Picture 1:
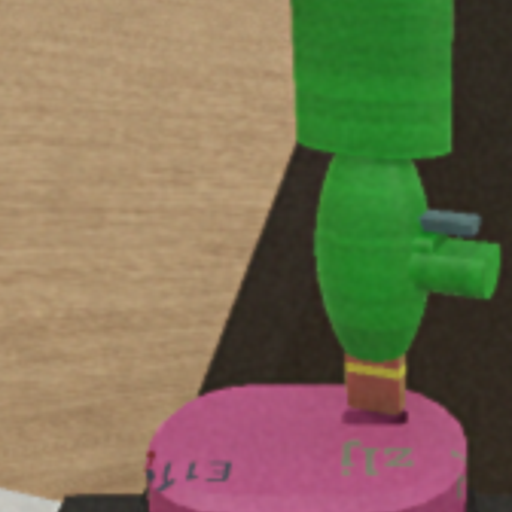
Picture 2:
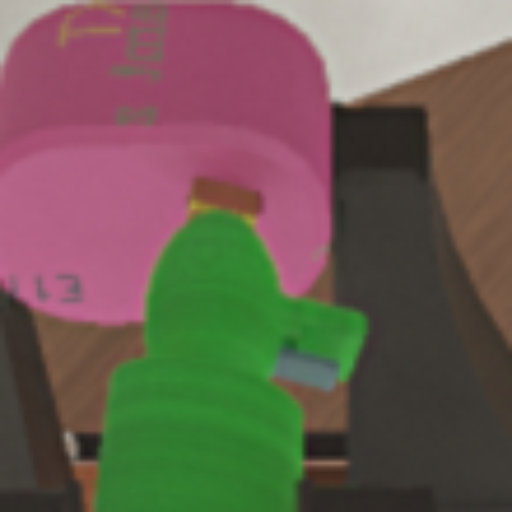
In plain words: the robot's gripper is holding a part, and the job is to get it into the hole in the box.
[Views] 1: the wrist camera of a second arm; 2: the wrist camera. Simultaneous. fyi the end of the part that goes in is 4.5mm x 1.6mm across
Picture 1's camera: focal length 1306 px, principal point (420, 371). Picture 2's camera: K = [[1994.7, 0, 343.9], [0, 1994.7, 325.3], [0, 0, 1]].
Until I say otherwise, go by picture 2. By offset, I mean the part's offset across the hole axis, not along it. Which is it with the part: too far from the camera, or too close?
Too close to the camera, 1.2 mm.
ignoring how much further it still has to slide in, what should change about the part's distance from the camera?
make it farther
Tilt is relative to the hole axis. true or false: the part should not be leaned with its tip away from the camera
true
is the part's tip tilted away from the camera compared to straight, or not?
yes
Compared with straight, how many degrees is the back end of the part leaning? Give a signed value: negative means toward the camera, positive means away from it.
-3°
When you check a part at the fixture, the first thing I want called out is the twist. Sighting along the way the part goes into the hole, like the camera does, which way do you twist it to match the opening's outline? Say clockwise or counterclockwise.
counterclockwise
